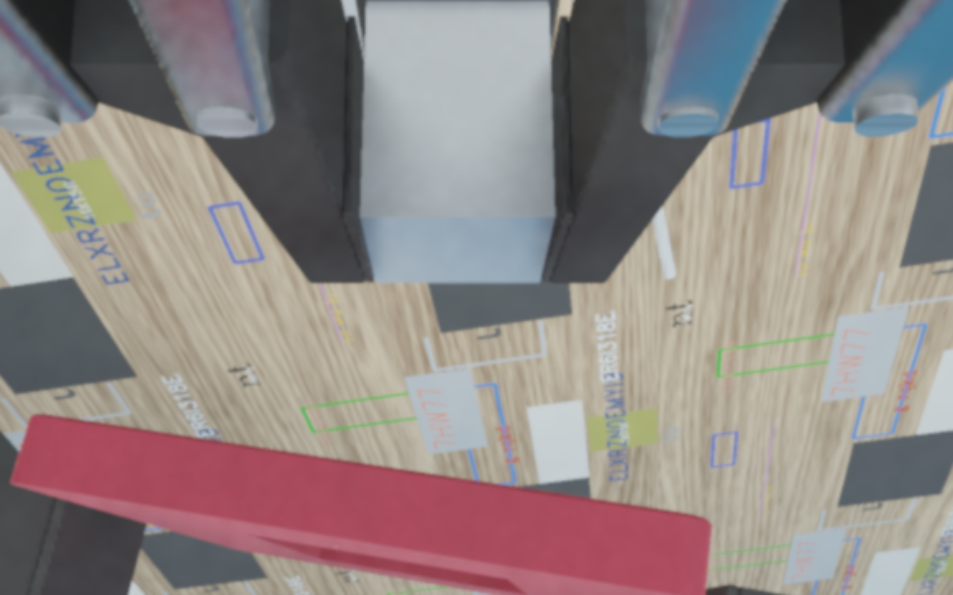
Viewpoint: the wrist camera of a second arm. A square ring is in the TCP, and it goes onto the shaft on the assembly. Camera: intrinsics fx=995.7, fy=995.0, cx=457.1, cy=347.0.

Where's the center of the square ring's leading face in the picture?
(411, 510)
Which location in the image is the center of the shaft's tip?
(457, 252)
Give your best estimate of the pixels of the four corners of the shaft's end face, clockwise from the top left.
(360, 217), (555, 217), (539, 282), (375, 282)
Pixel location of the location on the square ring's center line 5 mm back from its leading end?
(401, 559)
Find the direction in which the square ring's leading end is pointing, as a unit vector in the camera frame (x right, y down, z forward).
[0.17, -0.95, 0.27]
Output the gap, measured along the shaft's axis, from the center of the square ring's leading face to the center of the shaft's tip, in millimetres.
35.1 mm
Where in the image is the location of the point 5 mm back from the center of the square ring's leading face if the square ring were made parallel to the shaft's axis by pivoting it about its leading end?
(410, 560)
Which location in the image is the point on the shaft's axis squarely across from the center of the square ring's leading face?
(457, 528)
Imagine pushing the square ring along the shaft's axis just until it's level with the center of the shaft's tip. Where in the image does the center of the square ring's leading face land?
(415, 191)
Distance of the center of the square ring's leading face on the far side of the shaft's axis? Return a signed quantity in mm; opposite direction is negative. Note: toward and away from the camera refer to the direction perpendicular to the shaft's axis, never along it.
-18.4
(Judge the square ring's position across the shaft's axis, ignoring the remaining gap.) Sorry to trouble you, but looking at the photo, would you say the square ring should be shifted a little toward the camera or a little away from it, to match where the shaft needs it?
away
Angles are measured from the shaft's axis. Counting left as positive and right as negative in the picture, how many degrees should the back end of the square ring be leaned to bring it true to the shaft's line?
-10°
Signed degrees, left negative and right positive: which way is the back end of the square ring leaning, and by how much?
-10°
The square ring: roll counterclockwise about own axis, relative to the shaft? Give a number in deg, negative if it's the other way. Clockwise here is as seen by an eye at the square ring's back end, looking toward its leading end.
8
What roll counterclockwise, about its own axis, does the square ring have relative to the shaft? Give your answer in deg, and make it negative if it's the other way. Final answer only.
8
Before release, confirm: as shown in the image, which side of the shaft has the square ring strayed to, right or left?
Left
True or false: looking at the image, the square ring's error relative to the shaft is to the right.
False
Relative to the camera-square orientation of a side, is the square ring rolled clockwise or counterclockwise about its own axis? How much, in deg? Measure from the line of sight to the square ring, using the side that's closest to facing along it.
counterclockwise, 12°
